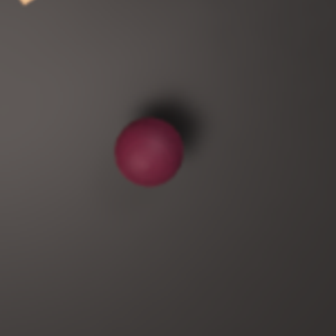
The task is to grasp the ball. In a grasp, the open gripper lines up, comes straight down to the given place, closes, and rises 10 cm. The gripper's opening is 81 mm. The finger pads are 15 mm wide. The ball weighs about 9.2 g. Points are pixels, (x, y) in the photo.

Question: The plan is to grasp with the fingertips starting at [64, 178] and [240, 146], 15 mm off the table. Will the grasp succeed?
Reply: Yes.
